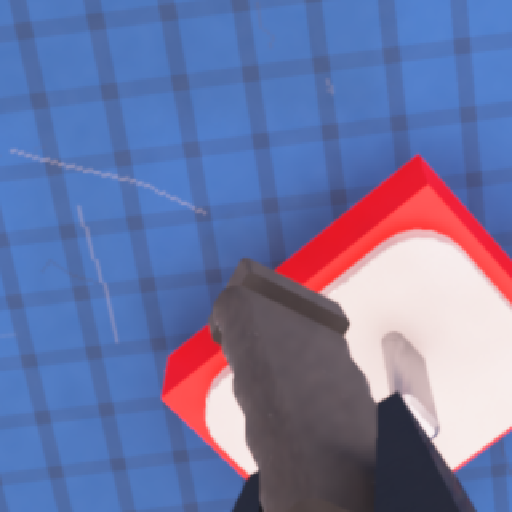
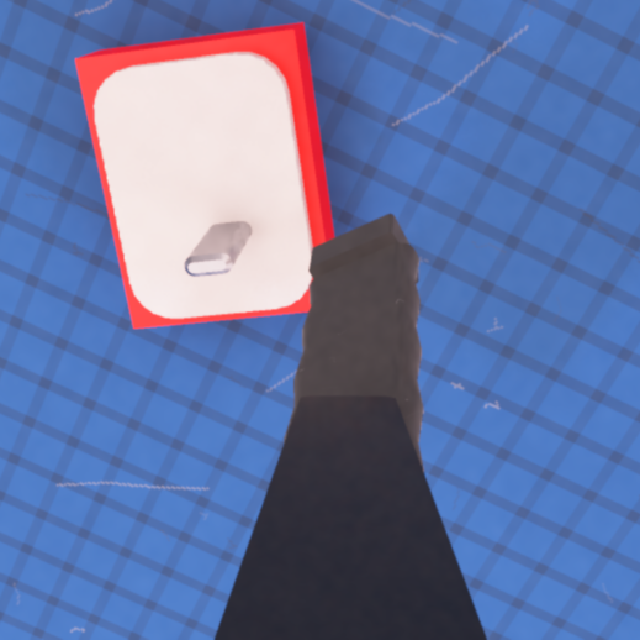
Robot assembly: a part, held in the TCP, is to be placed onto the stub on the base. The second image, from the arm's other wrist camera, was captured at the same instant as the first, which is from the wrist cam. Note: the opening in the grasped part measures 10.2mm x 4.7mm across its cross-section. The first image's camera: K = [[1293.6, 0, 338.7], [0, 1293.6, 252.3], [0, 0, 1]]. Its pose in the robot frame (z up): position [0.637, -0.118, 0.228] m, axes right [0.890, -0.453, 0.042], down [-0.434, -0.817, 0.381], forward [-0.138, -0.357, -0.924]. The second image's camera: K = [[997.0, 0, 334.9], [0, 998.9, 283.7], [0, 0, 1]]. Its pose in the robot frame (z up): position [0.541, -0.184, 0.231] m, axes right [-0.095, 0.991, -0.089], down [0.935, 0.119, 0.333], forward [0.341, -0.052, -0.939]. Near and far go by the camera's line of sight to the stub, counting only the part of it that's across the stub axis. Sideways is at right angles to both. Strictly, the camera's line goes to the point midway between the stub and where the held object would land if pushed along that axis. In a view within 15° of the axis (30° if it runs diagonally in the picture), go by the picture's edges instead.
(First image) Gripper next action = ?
Swing the part's rear end 8° to the left and 6° further from the camera, pivoting on its leading end. Twist it 19° clockwise, as seen from its rear end. Move the part 19.9 mm to the right and 25.6 mm further from the camera. Then push it straight on.

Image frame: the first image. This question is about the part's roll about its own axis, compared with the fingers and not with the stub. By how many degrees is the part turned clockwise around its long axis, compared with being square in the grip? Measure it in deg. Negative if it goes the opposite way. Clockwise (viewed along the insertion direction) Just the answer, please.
-27
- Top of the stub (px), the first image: [416, 421]
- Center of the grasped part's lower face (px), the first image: [274, 313]
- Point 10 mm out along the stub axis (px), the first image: [423, 454]
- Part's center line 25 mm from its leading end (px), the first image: [299, 373]
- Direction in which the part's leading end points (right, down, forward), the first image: [-0.17, -0.26, 0.95]
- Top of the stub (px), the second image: [207, 266]
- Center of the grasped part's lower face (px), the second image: [365, 254]
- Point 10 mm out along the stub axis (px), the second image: [195, 283]
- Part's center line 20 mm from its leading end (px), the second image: [361, 310]
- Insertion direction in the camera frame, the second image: [0.09, -0.33, 0.94]
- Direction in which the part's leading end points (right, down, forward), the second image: [0.06, -0.49, 0.87]
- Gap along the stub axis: 8.5 mm
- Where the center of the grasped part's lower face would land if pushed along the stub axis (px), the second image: [367, 241]
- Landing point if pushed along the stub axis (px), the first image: [274, 289]
